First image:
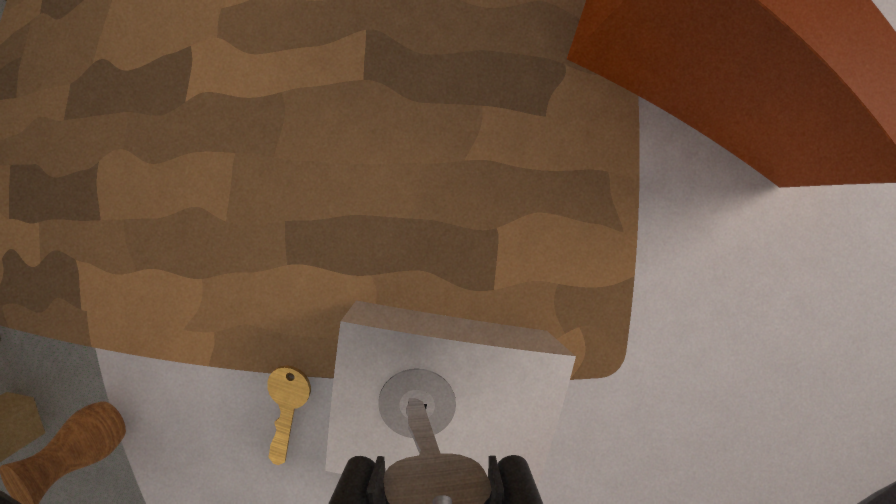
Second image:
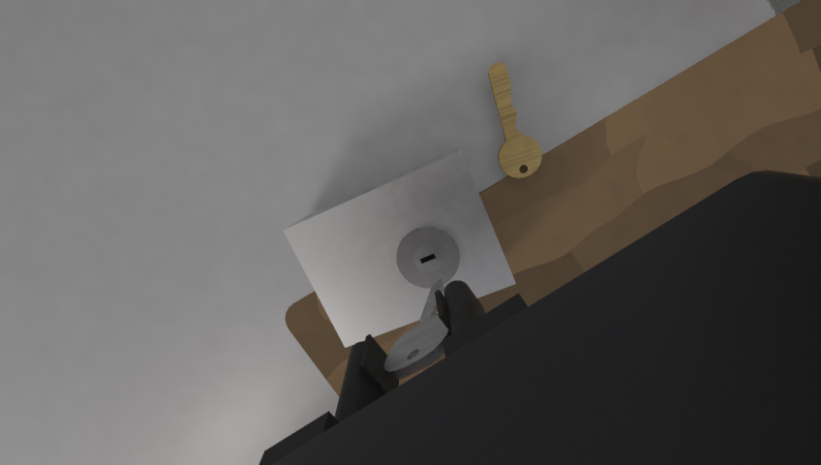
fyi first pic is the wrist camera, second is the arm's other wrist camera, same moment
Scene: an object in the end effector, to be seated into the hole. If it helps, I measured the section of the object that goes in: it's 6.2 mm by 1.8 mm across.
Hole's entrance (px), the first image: (417, 405)
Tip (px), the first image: (411, 400)
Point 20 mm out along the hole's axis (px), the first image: (417, 433)
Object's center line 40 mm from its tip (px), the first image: (433, 476)
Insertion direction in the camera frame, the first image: [-0.07, -0.08, 0.99]
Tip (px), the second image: (440, 281)
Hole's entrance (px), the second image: (427, 258)
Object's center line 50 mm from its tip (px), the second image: (416, 356)
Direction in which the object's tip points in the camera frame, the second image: [0.20, -0.29, 0.93]
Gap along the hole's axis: 12.1 mm
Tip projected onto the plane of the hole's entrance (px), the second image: (440, 271)
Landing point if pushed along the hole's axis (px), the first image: (412, 385)
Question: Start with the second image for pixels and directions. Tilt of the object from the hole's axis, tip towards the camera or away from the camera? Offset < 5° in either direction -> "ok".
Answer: ok
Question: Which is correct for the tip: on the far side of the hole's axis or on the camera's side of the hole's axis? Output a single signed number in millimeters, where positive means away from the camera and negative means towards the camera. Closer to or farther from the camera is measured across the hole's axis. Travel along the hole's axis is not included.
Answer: +5.1
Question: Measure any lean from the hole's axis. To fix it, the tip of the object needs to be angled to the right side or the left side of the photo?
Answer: It needs to be angled to the left side.
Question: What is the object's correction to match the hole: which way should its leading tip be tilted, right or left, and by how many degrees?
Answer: Left, 7 degrees
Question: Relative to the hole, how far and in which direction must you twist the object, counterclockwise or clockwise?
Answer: Twist it 11° clockwise.
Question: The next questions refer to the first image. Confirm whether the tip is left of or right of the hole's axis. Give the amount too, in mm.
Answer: Left, 1.8 mm
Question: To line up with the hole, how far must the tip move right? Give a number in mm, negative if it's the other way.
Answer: +1.8
